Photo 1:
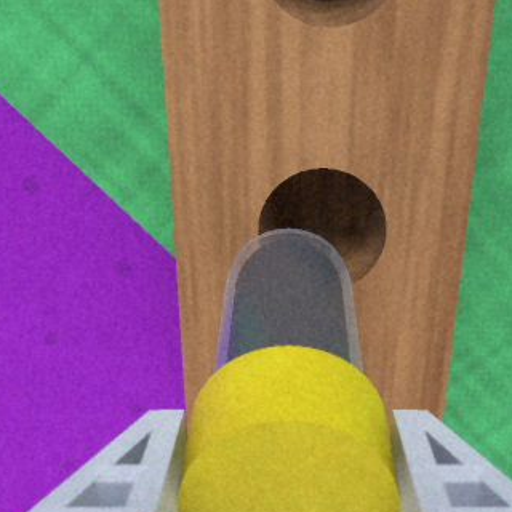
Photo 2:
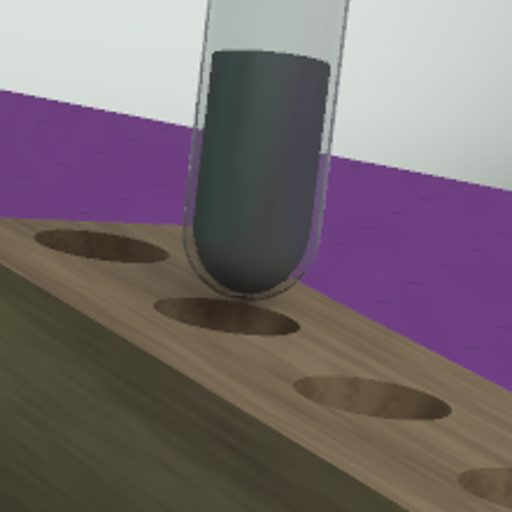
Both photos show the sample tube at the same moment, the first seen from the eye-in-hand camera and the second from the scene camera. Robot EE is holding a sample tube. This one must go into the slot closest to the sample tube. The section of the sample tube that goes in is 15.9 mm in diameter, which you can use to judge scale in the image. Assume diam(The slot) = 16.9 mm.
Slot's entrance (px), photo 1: (322,232)
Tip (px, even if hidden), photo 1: (288,266)
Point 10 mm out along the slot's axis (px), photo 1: (321,262)
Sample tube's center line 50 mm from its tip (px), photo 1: (288,511)
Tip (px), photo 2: (243,298)
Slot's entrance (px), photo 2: (226,316)
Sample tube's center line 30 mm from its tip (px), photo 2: (273,40)
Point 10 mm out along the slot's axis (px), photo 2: (240,231)
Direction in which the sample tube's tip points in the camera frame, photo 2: [-0.08, 0.95, 0.29]
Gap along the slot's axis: 1.1 mm
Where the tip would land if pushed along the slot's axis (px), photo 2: (241,307)
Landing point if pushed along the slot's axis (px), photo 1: (288,263)
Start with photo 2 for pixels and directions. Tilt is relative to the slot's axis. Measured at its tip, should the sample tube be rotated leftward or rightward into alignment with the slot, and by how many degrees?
Leftward, 3°
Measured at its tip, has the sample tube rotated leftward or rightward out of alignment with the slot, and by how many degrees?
Rightward, 3°
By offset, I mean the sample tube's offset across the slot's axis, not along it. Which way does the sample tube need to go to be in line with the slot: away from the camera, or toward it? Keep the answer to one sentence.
It needs to go toward the camera.
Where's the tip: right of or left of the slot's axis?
Right
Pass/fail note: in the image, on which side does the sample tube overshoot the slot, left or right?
Right
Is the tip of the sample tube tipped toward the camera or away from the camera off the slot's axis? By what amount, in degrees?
0 deg
